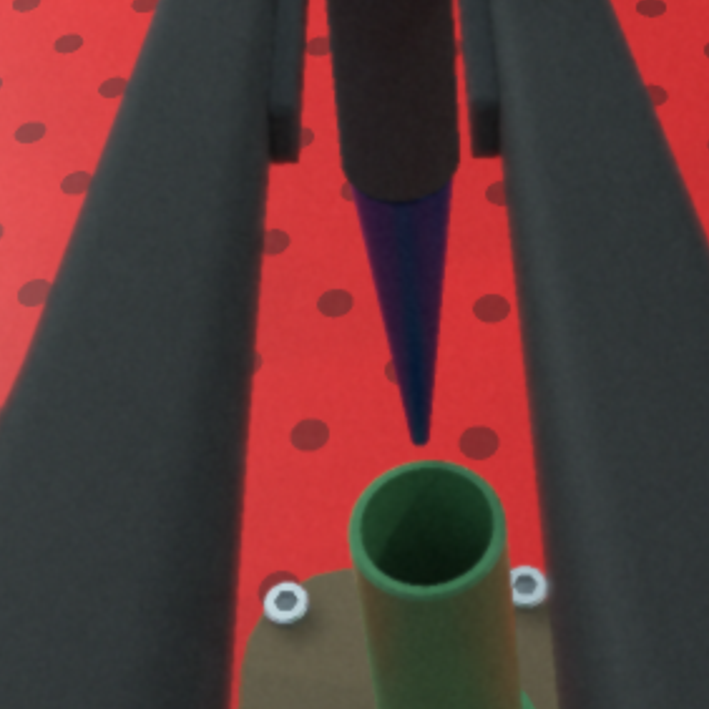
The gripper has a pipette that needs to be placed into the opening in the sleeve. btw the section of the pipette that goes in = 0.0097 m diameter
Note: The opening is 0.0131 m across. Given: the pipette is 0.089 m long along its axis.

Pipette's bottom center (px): (420, 438)
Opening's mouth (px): (426, 525)
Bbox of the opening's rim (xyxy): [360, 467, 493, 586]
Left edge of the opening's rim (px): (360, 534)
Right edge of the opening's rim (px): (493, 515)
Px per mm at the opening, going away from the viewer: 9.1
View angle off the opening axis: 35°
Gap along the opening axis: 0.2 mm
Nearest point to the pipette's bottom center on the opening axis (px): (426, 523)
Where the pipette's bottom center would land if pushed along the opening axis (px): (420, 439)
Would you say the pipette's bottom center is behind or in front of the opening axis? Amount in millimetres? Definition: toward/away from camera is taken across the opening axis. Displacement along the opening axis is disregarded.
Behind, 9.9 mm
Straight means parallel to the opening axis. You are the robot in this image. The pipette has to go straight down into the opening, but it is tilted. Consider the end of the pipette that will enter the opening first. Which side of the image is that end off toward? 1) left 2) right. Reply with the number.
1
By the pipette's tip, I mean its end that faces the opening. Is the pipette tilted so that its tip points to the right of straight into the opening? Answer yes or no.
no
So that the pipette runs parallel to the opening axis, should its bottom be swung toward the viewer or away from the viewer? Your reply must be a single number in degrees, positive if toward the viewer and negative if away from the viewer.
0
